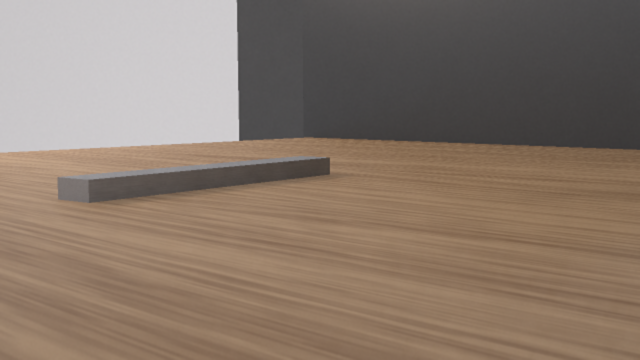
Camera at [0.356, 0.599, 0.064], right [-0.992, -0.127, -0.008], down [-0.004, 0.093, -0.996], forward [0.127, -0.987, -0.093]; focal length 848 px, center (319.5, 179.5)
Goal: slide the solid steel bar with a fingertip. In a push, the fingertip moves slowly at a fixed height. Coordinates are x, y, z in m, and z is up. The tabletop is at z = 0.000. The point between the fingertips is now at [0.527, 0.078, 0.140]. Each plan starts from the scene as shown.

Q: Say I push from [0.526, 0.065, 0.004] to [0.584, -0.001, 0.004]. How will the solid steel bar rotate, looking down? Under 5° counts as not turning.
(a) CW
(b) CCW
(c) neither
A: a

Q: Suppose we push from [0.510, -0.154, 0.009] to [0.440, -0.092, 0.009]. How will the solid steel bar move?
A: It slides, and turns clockwise by about 25° (seen from above).

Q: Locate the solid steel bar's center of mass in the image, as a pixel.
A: [212, 175]

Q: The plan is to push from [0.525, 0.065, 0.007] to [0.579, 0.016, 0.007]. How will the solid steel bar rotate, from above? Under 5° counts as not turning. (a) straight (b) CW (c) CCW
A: b

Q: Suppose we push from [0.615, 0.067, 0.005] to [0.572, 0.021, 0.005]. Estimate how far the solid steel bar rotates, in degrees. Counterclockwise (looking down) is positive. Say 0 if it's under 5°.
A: 0

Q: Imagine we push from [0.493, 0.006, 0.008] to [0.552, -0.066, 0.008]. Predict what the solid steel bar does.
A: It slides, and turns clockwise by about 30° (seen from above).

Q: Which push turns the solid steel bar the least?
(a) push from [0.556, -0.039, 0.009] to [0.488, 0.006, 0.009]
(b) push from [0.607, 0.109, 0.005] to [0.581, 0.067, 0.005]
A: (b)

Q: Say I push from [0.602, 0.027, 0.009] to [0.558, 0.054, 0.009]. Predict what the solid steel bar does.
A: It slides, and turns counterclockwise by about 15° (seen from above).

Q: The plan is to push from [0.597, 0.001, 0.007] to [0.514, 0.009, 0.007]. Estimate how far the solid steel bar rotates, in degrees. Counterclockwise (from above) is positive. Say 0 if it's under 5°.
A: 24

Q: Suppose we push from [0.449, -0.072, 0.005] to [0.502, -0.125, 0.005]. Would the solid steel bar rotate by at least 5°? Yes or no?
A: Yes

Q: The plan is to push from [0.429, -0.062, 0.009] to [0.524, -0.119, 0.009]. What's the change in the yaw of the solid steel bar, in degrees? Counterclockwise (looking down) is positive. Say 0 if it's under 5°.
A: 30

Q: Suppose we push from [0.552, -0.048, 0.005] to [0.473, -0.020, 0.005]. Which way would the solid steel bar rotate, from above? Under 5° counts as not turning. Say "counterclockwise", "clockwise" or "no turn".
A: clockwise

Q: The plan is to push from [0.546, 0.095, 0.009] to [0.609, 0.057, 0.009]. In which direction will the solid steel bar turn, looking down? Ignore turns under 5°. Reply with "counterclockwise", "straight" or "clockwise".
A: clockwise
